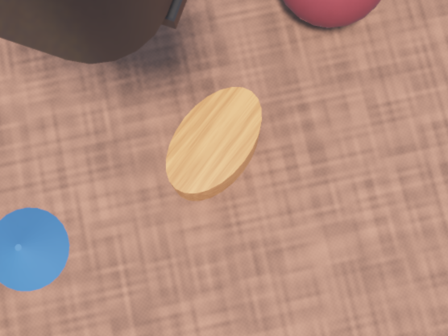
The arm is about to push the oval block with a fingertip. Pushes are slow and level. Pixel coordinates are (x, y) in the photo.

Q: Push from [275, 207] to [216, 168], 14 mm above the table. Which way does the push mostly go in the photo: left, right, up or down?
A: left

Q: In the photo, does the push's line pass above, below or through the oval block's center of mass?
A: Below it

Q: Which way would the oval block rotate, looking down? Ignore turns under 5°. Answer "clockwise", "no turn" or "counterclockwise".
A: clockwise
